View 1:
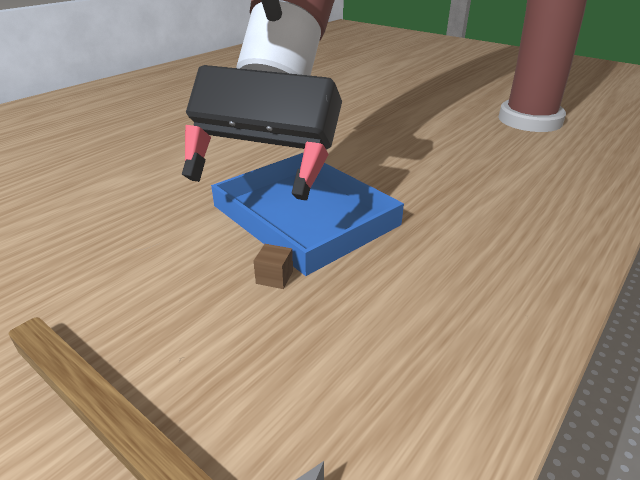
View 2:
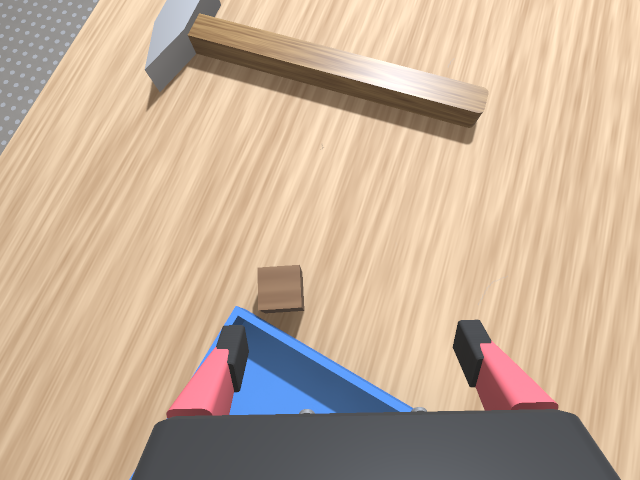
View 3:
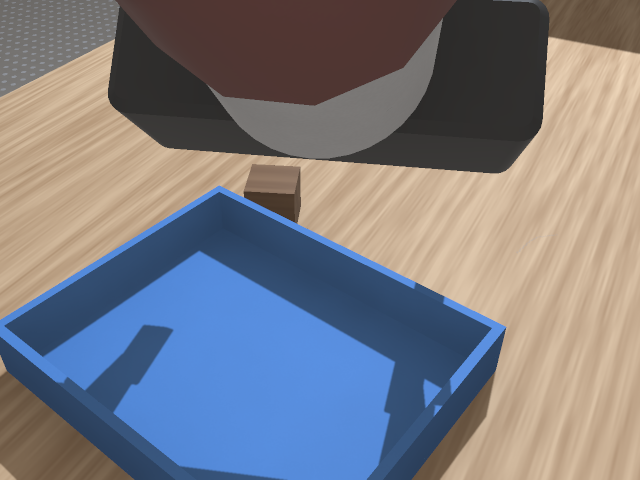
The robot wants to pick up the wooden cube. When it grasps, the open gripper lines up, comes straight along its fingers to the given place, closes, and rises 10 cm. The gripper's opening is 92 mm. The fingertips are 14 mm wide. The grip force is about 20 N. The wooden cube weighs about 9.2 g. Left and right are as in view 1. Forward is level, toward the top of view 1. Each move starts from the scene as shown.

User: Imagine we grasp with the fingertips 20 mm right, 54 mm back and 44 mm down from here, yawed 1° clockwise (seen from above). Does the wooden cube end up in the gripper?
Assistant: Yes.

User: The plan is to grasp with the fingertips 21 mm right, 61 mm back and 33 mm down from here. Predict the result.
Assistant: The fingers miss it, and close on air.

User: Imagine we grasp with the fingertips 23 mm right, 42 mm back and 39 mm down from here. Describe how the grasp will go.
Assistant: It's held firmly, and lifts cleanly.

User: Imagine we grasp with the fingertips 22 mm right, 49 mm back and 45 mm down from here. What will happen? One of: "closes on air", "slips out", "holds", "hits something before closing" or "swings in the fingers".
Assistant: holds

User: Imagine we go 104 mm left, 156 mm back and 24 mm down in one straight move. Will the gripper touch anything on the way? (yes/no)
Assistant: no
